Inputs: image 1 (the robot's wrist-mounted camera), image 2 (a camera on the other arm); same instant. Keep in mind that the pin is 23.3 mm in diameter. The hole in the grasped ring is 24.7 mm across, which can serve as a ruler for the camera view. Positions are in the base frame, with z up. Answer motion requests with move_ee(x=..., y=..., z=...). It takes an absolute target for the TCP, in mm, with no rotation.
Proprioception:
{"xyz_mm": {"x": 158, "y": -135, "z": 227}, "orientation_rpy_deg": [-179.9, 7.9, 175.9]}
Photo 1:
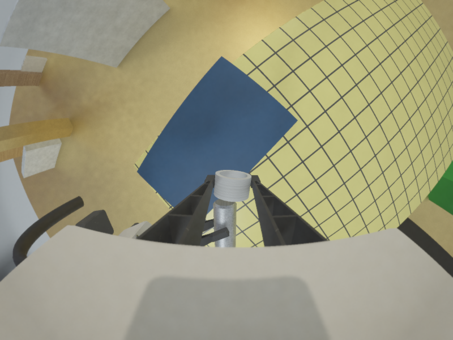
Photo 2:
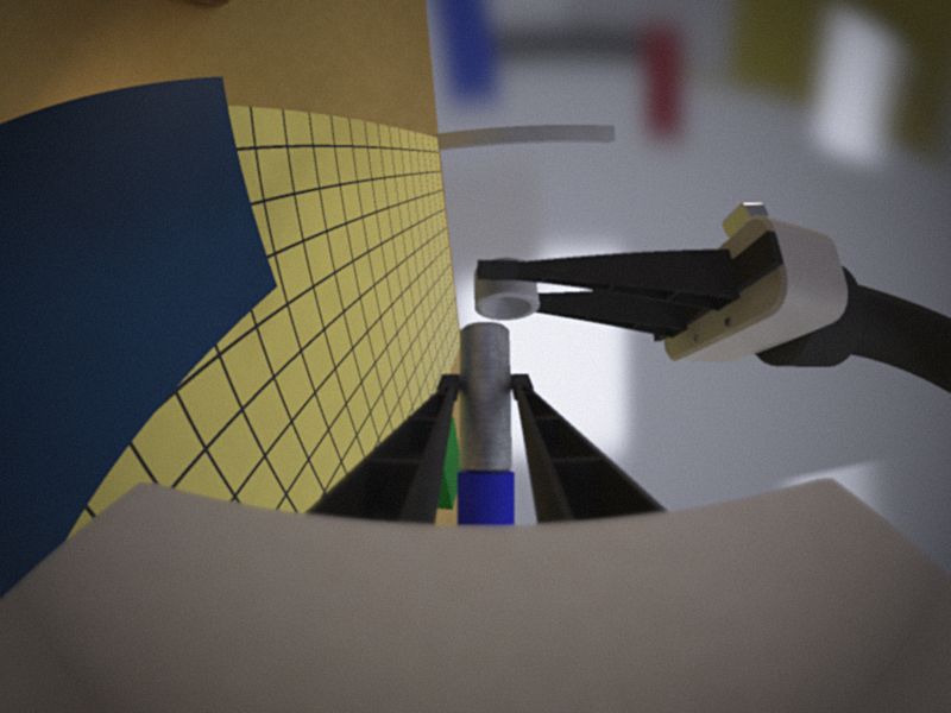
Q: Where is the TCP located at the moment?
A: {"x": 158, "y": -135, "z": 227}
